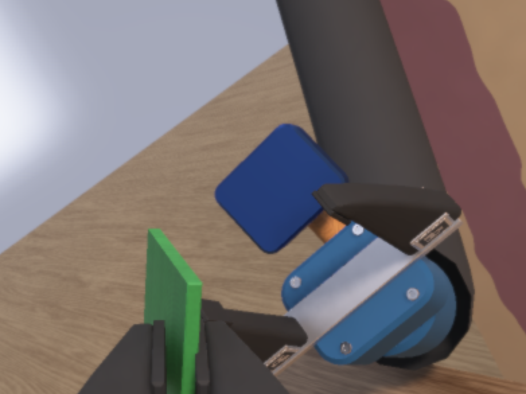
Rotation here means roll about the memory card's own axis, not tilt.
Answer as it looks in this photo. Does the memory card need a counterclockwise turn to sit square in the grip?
yes
